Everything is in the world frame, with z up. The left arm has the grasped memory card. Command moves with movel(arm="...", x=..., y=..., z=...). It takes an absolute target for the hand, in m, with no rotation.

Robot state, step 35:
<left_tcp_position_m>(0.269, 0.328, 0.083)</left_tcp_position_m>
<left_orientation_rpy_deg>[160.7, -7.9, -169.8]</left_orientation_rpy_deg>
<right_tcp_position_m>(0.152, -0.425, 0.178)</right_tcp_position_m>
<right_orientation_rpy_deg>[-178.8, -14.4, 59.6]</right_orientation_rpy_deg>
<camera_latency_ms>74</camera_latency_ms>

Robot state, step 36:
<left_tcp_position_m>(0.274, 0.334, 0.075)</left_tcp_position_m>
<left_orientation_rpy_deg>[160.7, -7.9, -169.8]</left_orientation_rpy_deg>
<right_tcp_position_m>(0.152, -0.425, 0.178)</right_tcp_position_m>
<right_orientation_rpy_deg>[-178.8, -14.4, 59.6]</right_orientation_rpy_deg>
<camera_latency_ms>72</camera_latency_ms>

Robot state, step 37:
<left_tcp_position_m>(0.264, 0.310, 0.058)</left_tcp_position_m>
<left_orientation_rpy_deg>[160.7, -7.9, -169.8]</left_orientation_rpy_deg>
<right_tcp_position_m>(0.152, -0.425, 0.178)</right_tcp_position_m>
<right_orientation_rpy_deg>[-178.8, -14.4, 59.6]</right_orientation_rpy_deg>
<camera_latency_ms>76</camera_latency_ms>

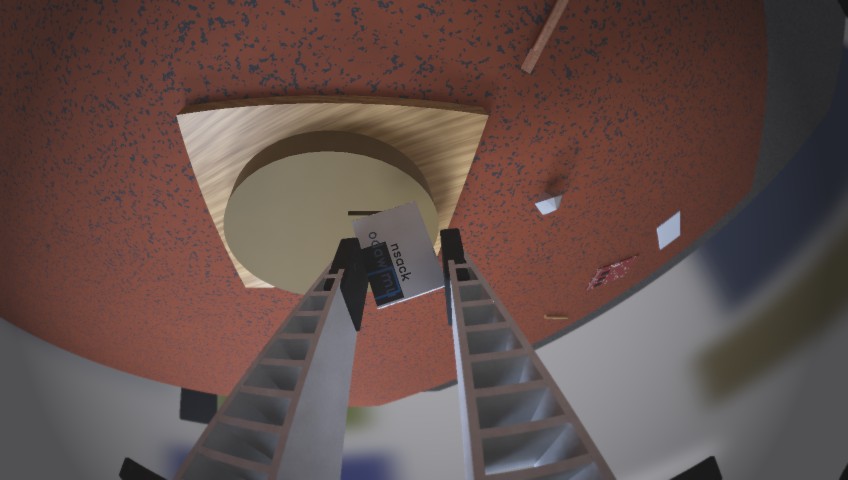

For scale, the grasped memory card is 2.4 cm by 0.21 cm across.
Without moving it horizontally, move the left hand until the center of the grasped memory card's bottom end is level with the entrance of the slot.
movel(arm="left", x=0.264, y=0.310, z=0.039)

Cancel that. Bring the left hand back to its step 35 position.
movel(arm="left", x=0.269, y=0.328, z=0.083)

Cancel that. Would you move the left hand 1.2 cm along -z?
movel(arm="left", x=0.264, y=0.310, z=0.046)
